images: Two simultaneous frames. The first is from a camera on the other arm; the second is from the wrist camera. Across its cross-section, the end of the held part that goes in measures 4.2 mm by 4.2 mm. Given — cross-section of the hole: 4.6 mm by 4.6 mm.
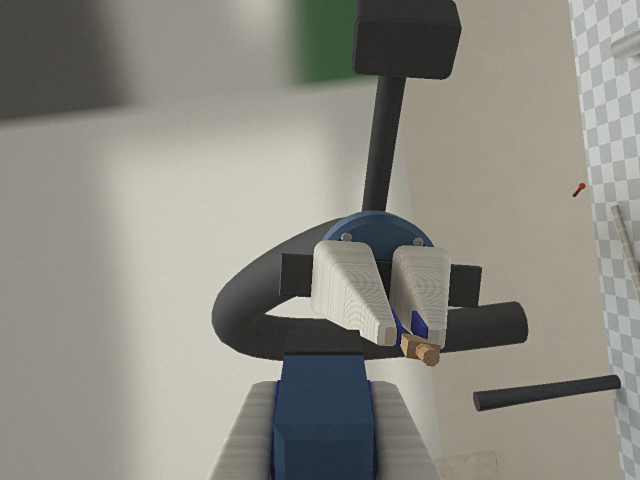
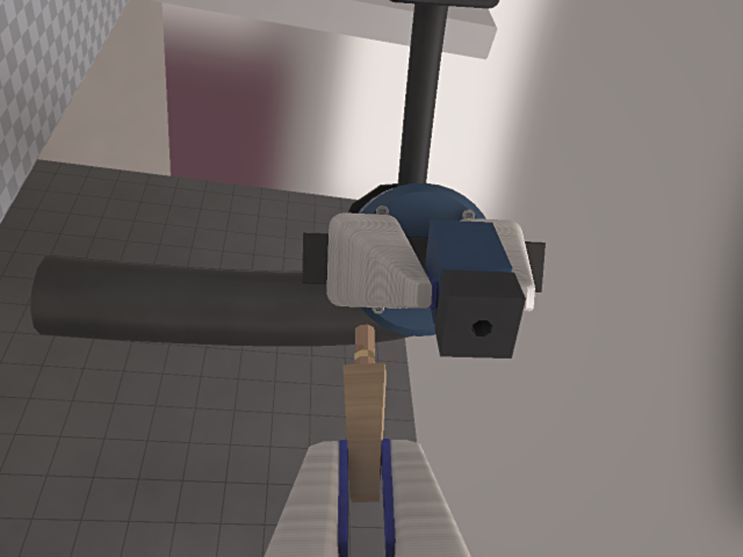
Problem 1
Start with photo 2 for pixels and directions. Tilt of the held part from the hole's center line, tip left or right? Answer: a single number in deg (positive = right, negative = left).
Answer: 4
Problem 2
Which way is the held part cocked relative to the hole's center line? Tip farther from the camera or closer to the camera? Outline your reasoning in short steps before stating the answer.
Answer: Tip at [364, 329]
30 mm back along its center line: [364, 458]
If it were straight, that would be at [367, 429]
The difference has a component of 34.7 px farther from the camera
At about 3.79 px/mm, that's 34.7 / 3.79 = 9.2 mm
Its rear end leans asin(9.2 / 30) = 18° that way, so its tip points closer to the camera
=> Closer
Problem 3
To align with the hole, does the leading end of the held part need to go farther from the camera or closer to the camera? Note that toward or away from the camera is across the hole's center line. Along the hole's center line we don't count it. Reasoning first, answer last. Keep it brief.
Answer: Photo 2: tip at [364, 329], hole at [481, 328]
Photo 1: tip at [431, 358], hole at [323, 361]
Let g be the gap along the axis, d the offset away from photo 2's camera, and s the offset to the right in photo 2
s ≈ -26.1 mm
In photo 2 it looks -6.9 mm out along the axis: 0.62 g + 0.77 d + 0.12 s = -6.9
In photo 1 it looks 1.0 mm out along the axis: 0.47 g - 0.86 d + 0.21 s = 1.0
Solving: g = 2.0 mm, d = -6.5 mm
=> Farther
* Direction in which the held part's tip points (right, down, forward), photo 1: [0.00, -0.05, -1.00]
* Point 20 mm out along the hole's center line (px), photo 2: [499, 388]
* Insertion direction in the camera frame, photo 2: [-0.03, -0.54, 0.84]
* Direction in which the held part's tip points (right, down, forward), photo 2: [-0.01, -0.77, 0.63]
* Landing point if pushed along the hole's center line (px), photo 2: [364, 324]
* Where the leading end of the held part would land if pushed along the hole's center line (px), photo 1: [433, 361]
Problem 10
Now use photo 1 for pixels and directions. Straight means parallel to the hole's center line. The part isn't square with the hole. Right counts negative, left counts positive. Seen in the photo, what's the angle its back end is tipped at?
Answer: 4°
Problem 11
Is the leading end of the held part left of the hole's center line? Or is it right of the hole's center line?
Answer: Right
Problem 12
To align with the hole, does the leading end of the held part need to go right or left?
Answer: Left
